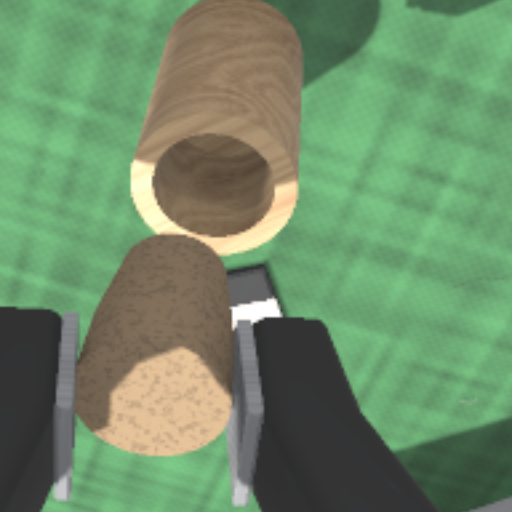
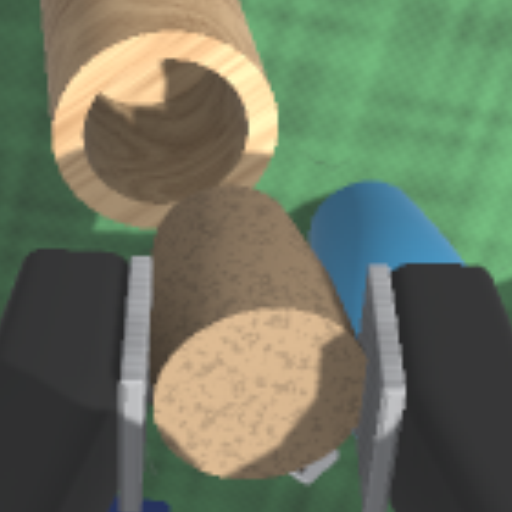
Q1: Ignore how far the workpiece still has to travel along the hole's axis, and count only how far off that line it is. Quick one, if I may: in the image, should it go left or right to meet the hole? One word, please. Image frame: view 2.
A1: left
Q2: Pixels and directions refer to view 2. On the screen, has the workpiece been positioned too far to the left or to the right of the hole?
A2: It has been positioned too far to the right.
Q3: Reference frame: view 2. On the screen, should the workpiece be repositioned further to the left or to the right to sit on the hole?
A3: It should be repositioned further to the left.
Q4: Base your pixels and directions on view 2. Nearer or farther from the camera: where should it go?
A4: nearer
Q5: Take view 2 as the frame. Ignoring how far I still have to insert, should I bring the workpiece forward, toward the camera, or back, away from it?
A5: I should bring it forward.
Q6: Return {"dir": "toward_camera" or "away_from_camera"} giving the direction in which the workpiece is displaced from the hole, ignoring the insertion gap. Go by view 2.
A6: {"dir": "away_from_camera"}
